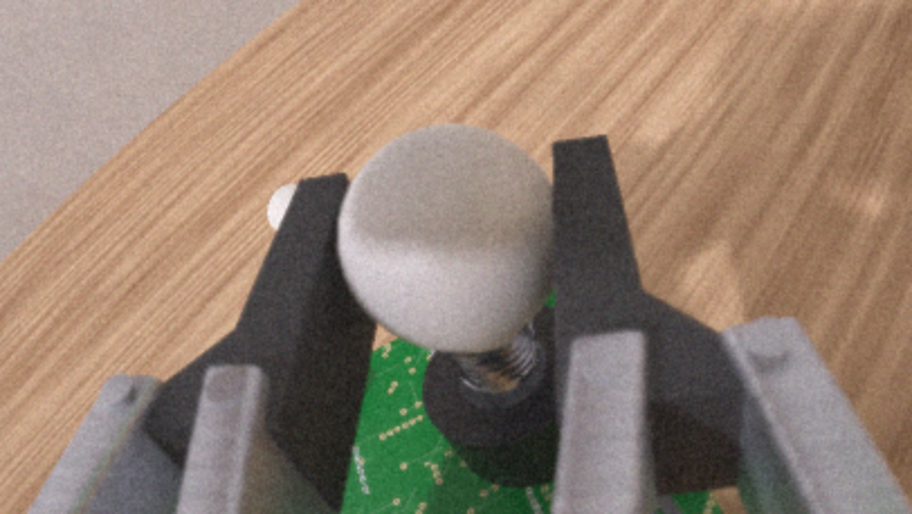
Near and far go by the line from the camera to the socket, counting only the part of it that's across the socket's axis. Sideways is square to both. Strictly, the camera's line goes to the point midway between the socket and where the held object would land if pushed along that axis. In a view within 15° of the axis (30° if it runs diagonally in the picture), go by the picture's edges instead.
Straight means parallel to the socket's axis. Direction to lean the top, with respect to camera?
Away from the camera.
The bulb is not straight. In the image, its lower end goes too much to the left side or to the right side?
left
